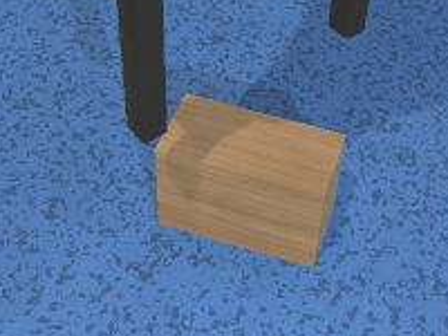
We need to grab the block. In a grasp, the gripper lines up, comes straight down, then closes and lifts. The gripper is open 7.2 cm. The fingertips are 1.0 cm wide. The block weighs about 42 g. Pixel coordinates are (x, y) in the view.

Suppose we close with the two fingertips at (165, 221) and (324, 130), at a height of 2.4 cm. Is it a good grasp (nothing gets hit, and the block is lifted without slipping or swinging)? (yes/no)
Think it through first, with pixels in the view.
Way in: clear.
The fingers overlap it by 1.6 cm from their tips.
Width at the pads: 4.0 cm
Once gripped, the pads press on it about 15° from head-on.
Weight: about 42 g
Center of mass: (249, 180), 0.0 cm horizontally from the middle of where it's gripped
The pads can hold that.
Answer: yes
